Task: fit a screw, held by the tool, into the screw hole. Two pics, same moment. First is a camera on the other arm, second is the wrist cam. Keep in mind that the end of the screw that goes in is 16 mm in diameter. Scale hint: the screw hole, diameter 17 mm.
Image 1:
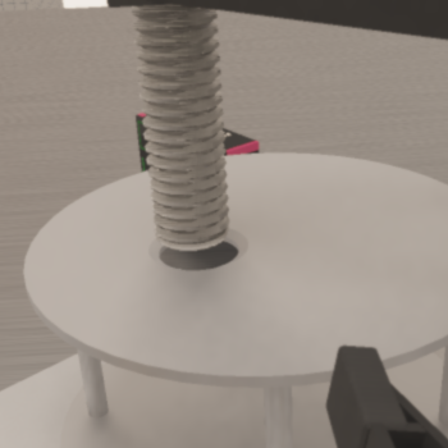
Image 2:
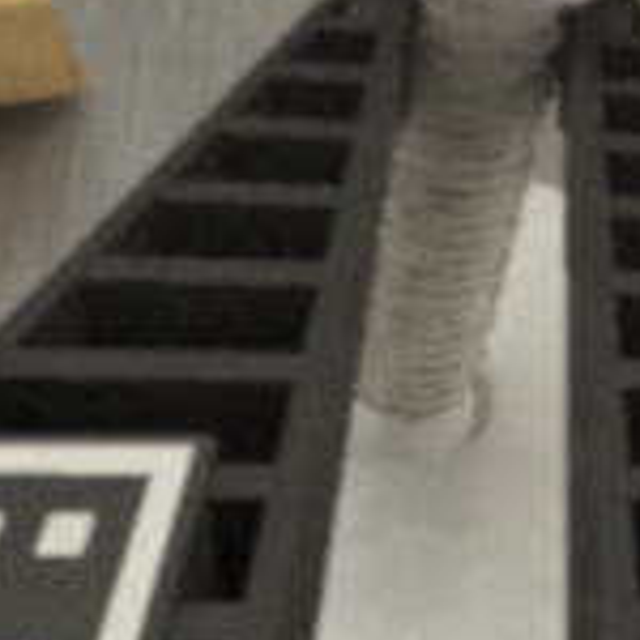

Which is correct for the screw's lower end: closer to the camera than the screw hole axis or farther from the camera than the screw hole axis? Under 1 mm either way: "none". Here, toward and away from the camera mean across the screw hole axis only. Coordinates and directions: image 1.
none

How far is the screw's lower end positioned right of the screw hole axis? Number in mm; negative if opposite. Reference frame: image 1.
-1.0

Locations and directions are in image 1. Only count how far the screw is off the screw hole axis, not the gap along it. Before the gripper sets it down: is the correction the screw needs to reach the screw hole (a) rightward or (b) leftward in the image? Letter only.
a

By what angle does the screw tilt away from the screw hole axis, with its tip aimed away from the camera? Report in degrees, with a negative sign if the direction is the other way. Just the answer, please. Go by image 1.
0

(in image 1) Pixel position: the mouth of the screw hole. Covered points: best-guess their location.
[198, 246]

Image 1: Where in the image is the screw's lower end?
[192, 234]

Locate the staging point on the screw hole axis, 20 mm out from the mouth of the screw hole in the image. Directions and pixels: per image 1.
[191, 156]

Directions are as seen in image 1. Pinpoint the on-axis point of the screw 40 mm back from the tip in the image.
[176, 37]

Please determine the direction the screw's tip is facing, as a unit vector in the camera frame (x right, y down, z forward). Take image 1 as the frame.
[0.04, 0.86, 0.51]

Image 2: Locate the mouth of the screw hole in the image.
[407, 392]

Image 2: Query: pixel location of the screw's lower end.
[412, 370]

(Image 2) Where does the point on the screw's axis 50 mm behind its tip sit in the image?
[481, 56]

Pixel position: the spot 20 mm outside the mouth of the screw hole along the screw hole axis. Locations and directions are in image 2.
[431, 283]

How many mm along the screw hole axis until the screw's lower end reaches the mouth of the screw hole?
2.7 mm

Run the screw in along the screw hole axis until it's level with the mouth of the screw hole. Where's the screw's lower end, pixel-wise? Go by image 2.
[409, 384]

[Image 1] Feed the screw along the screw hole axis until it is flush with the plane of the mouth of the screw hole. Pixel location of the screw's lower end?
[193, 246]

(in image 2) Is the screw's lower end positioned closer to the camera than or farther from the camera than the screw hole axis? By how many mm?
farther, 1.1 mm

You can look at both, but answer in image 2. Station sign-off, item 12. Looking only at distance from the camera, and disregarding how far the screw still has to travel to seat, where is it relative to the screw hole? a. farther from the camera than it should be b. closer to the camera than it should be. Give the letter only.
a
